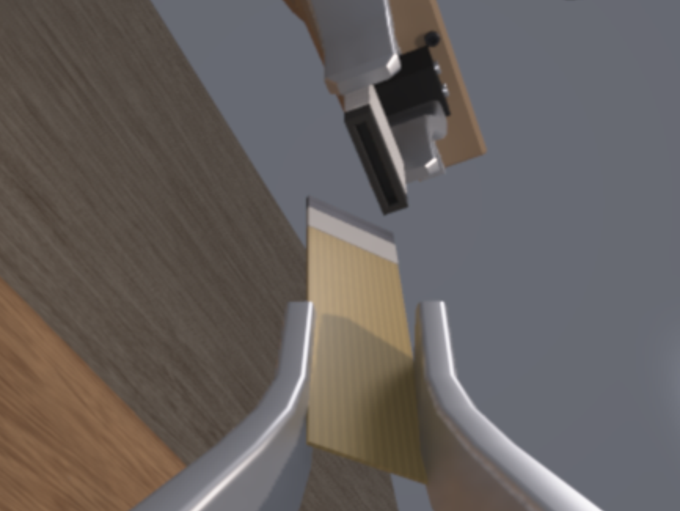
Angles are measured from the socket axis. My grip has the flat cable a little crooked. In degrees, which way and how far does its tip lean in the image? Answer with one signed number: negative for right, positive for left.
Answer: 3°
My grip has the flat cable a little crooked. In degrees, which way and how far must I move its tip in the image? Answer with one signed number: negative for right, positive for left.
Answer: -3°
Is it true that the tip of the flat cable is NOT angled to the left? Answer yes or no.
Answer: no
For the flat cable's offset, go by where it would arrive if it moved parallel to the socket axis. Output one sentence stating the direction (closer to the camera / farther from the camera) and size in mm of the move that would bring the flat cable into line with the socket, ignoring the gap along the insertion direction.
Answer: Move it 3 mm closer to the camera.
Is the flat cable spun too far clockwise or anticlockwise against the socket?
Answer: anticlockwise
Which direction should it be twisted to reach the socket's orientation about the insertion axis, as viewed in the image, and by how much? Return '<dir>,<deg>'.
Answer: clockwise,40
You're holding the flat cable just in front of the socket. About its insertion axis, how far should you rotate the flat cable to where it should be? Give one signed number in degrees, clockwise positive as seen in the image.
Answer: +40°
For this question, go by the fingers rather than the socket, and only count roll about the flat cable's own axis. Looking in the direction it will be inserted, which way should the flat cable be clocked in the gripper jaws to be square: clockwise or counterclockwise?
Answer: Counterclockwise
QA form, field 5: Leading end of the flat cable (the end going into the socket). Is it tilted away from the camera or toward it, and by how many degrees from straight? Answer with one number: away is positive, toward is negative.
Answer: -4°
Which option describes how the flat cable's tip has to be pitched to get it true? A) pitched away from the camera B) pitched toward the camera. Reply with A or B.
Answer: A
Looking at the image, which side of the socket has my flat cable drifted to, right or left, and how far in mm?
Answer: Left, 5 mm
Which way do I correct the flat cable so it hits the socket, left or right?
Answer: right
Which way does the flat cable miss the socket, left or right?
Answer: left
